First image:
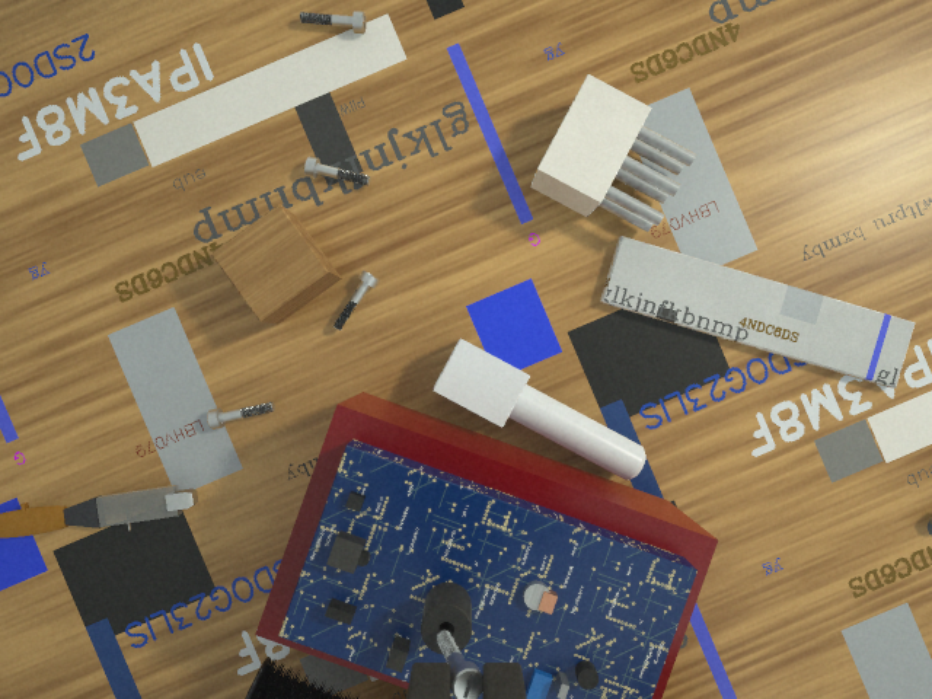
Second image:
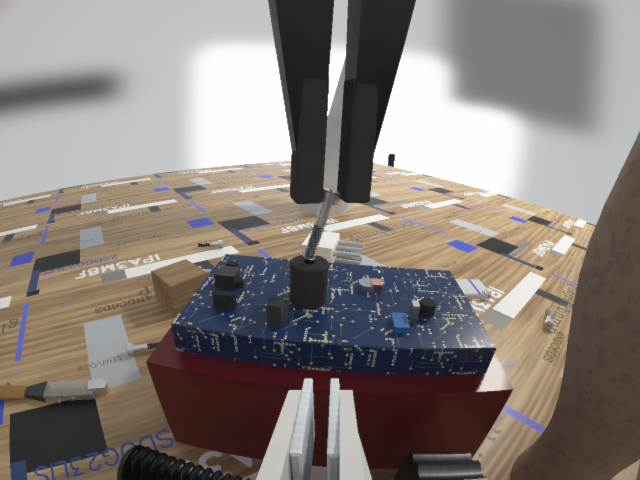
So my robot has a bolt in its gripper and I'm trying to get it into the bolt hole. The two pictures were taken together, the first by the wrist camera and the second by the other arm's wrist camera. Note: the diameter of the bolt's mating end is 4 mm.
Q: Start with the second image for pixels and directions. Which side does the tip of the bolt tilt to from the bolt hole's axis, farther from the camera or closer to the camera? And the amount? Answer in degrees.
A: 4 degrees closer
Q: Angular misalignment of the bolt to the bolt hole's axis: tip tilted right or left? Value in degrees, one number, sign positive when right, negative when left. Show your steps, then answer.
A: Tip at (308, 257)
20 mm back along its center line: (326, 202)
If it were straight, that would be at (311, 200)
The difference has a component of 15.8 px right
At about 3.08 px/mm, that's 15.8 / 3.08 = 5.1 mm
Its tail end leans asin(5.1 / 20) = 15° that way, so its tip points left
=> -15
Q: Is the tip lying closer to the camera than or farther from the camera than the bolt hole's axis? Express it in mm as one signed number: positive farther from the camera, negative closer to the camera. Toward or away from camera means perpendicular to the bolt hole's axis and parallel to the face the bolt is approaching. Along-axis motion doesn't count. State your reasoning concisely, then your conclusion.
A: The second image: tip at (308, 257), bolt hole at (309, 261)
The first image: tip at (443, 637), bolt hole at (446, 630)
Let g be the gap along the axis, d the offset away from the second image's camera, and s the offset to the right in the second image
s ≈ -0.3 mm
In the second image it looks 1.4 mm out along the axis: 0.91 g + 0.42 d = 1.4
In the first image it looks 1.8 mm out along the axis: 0.42 g - 0.89 d + 0.18 s = 1.8
Solving: g = 2.1 mm, d = -1.1 mm
=> -1.1
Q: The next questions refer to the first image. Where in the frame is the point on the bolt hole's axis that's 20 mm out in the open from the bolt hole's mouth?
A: (443, 669)
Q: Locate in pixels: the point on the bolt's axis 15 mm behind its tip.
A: (458, 665)
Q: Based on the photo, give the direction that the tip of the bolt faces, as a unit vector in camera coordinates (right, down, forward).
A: [-0.27, 0.00, 0.96]
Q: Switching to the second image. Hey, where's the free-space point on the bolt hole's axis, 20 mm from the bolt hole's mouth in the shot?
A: (312, 206)
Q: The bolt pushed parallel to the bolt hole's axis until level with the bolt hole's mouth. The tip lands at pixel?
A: (308, 263)
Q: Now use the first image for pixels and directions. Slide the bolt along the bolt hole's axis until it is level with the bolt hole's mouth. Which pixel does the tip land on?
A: (443, 633)
